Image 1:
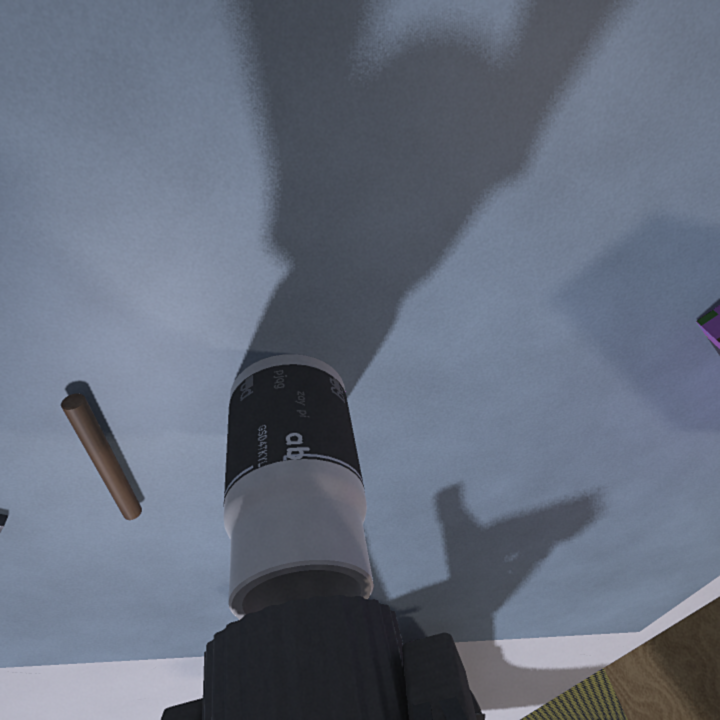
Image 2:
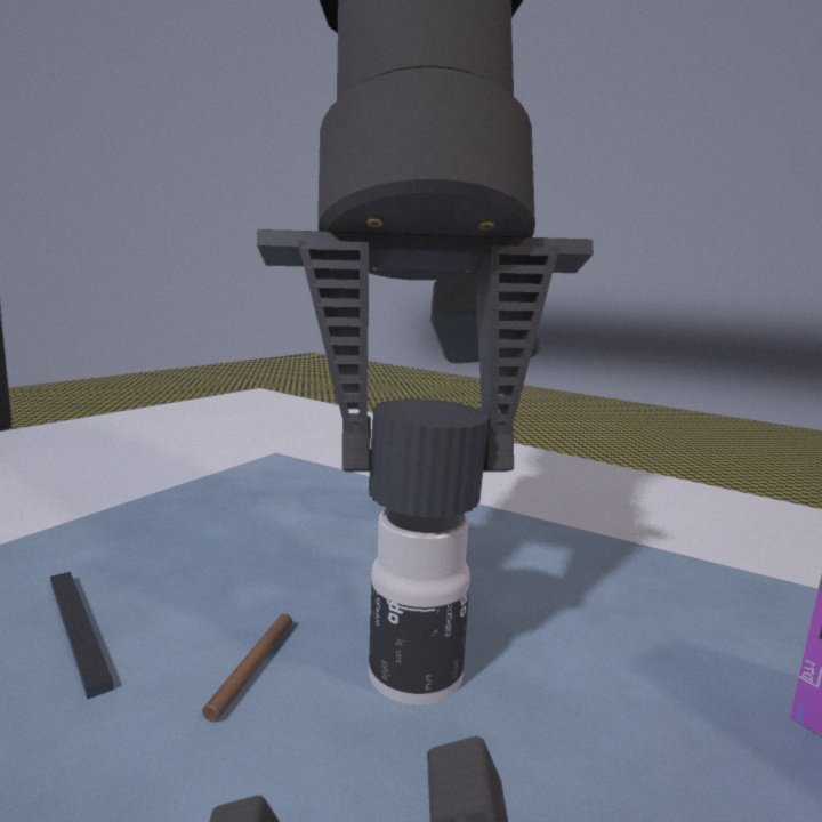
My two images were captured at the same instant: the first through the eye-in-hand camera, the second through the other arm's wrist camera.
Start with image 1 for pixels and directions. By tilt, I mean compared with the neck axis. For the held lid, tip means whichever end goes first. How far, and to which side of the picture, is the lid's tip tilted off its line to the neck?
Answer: 1.9° to the left
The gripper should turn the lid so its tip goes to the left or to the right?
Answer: So the tip goes to the right.
